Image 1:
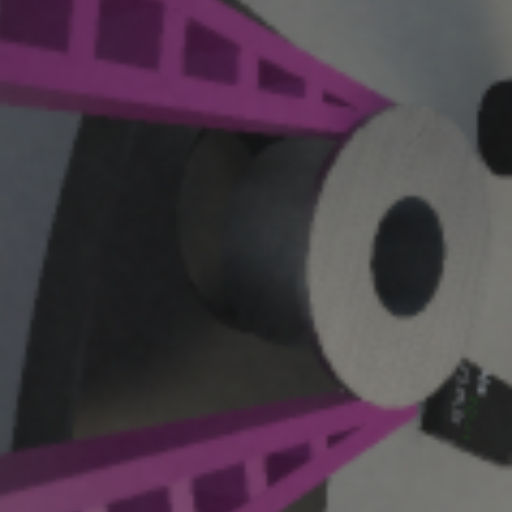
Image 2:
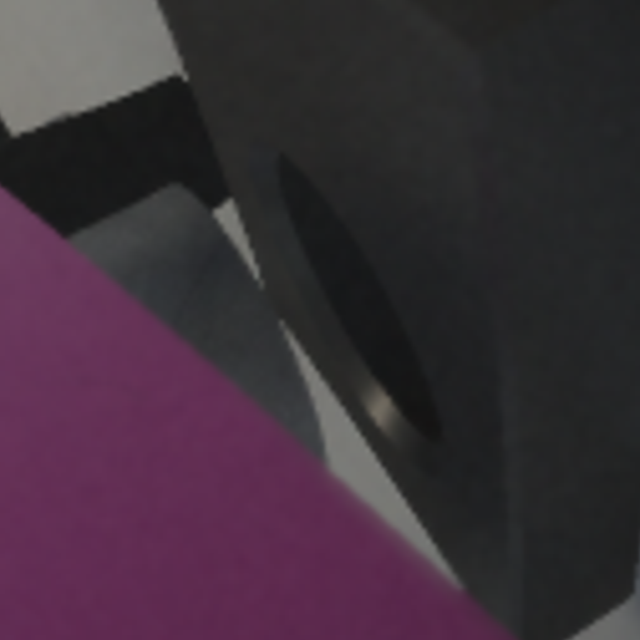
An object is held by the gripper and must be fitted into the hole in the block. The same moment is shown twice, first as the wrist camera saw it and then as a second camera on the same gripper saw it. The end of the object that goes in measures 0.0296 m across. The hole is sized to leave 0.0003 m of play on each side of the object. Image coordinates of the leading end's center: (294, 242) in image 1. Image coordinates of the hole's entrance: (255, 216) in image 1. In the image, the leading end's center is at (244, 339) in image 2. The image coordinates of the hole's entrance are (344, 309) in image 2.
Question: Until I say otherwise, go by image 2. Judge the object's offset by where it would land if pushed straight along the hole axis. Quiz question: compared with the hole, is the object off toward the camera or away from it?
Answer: Toward it
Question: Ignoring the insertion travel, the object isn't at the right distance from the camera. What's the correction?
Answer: Move it farther from the camera.
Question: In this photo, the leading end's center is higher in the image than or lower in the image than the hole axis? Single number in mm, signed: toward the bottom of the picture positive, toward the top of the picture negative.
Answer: -2.3
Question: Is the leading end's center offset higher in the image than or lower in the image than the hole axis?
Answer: Higher
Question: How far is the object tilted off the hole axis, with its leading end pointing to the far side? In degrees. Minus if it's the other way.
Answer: +5
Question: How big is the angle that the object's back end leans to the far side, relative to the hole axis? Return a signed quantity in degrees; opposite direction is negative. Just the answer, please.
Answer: -5
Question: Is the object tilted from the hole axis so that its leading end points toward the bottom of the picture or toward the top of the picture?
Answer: Down
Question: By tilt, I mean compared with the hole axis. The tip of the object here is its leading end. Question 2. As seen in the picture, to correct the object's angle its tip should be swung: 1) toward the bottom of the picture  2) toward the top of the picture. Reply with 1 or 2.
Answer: 2
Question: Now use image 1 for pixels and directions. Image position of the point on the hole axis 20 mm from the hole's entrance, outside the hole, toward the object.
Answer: (351, 215)
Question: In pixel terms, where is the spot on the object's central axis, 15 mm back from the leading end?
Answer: (366, 251)
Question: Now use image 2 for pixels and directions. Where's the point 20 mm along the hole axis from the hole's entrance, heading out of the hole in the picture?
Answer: (153, 421)
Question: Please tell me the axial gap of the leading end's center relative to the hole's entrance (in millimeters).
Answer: 9.8 mm
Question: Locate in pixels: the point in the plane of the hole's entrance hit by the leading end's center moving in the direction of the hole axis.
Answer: (338, 282)
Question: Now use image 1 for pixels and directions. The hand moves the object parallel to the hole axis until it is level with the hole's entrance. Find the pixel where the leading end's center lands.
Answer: (249, 241)
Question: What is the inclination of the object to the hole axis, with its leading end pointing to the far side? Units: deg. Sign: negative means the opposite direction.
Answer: +3
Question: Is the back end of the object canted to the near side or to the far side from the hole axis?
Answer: Near side
